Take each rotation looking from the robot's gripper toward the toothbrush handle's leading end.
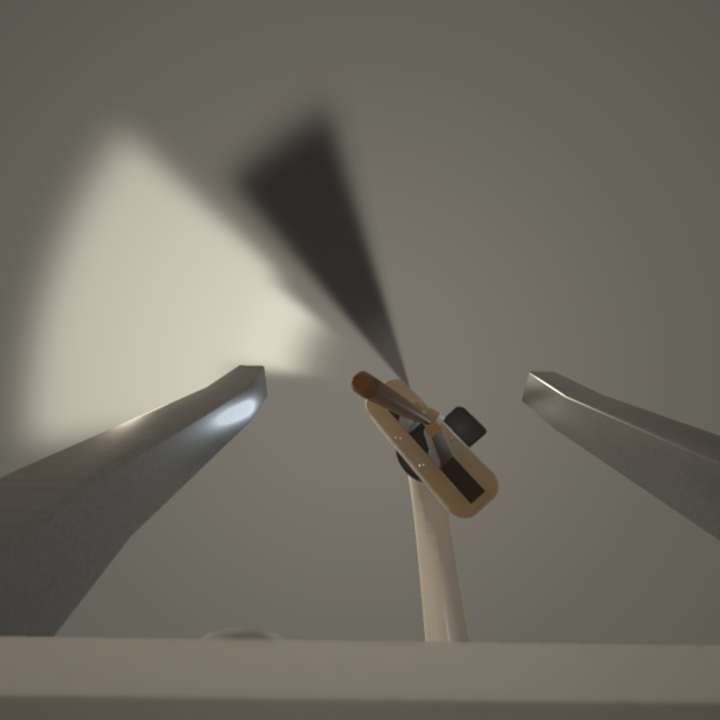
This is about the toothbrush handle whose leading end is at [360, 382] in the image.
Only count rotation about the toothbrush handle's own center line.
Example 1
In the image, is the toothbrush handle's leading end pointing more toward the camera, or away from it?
toward

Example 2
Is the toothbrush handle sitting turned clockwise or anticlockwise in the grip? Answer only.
clockwise
